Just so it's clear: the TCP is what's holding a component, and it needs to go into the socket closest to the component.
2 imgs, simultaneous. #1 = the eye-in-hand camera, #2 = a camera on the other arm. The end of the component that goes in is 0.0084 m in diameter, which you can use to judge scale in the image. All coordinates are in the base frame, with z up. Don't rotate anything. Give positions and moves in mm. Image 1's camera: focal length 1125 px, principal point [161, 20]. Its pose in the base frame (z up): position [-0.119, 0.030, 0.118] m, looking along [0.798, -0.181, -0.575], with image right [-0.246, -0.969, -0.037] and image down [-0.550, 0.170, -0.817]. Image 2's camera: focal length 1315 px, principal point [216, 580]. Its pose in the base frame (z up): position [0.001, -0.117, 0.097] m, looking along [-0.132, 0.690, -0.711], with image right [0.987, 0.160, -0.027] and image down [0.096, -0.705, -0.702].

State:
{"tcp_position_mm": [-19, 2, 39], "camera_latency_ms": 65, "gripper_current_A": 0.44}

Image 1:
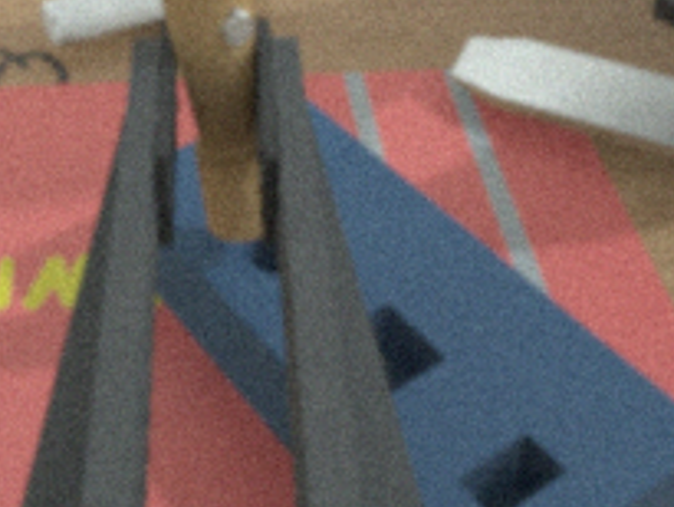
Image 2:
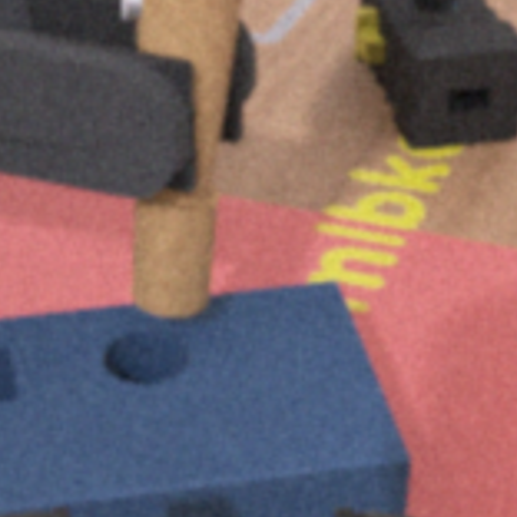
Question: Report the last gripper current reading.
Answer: 0.44 A
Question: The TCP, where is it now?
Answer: [-19, 2, 39]
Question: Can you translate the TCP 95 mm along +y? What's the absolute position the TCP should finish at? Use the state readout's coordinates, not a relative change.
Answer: [-19, 97, 39]
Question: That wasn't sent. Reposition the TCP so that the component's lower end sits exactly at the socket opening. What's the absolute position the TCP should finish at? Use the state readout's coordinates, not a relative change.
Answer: [-21, -3, 35]
